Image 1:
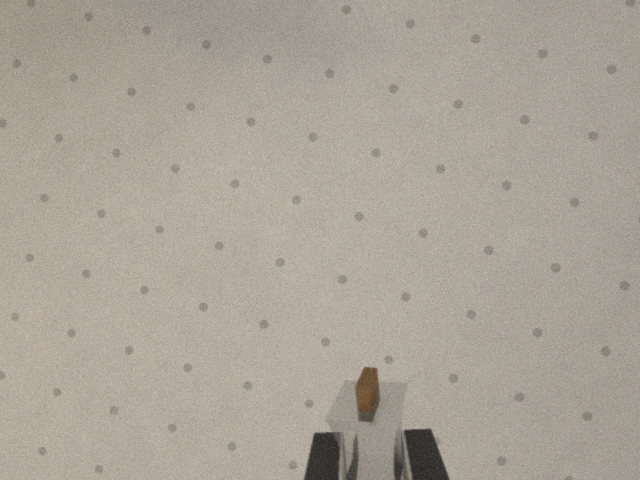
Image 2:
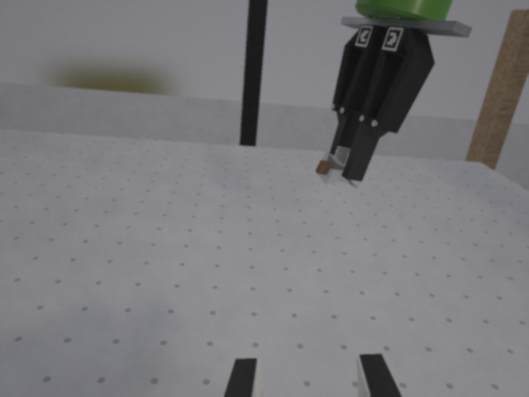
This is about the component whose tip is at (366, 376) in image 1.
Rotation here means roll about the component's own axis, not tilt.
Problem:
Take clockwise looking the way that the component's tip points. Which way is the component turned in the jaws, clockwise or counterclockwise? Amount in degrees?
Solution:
14 degrees counterclockwise
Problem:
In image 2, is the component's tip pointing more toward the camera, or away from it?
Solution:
Toward
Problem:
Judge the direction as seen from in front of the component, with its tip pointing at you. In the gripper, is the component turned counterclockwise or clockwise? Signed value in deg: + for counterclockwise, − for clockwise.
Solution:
-14
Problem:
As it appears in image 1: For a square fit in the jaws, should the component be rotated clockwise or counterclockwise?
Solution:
Counterclockwise
